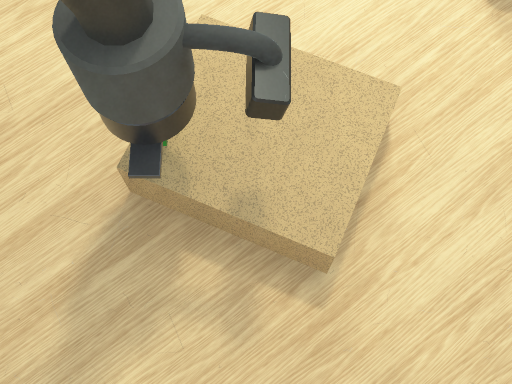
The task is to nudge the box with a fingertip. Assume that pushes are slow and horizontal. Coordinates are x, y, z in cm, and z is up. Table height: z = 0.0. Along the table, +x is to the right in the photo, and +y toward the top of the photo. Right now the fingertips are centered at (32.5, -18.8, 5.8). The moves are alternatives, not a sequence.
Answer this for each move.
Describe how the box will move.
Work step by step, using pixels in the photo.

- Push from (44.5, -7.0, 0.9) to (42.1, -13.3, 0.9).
Center of mass: (262, 140)
Path: (302, 51) to (278, 109)
The line of the push goes through the center of mass.
That leaves almost no lever to turn it.
Answer: It slides along with almost no turn.

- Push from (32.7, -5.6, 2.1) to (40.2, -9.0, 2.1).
Center of mass: (262, 140)
Path: (177, 31) to (257, 62)
Looking along the push, its line passes 7.3 cm left of the center of mass.
Pushing on the left turns it clockwise.
Answer: It slides, and turns clockwise by about 20° (seen from above).

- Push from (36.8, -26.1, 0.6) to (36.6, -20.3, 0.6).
Center of mass: (262, 140)
Path: (218, 246) to (216, 182)
Looking along the push, its line passes 4.1 cm left of the center of mass.
Pushing on the left turns it clockwise.
Answer: It slides, and turns clockwise by about 15° (seen from above).

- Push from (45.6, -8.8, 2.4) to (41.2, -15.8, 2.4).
Center of mass: (262, 140)
Path: (316, 58) to (268, 127)
Looking along the push, its line passes 0.3 cm right of the center of mass.
That leaves almost no lever to turn it.
Answer: It slides along with almost no turn.

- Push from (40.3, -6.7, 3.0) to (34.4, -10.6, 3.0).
Center of mass: (262, 140)
Path: (258, 35) to (192, 72)
Looking along the push, its line passes 9.1 cm right of the center of mass.
Pushing on the right turns it counterclockwise.
Answer: It slides, and turns counterclockwise by about 20° (seen from above).

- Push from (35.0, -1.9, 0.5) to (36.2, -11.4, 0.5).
Center of mass: (262, 140)
Path: (204, 8) to (214, 94)
Looking along the push, its line passes 3.7 cm right of the center of mass.
Pushing on the right turns it counterclockwise.
Answer: It slides, and turns counterclockwise by about 10° (seen from above).
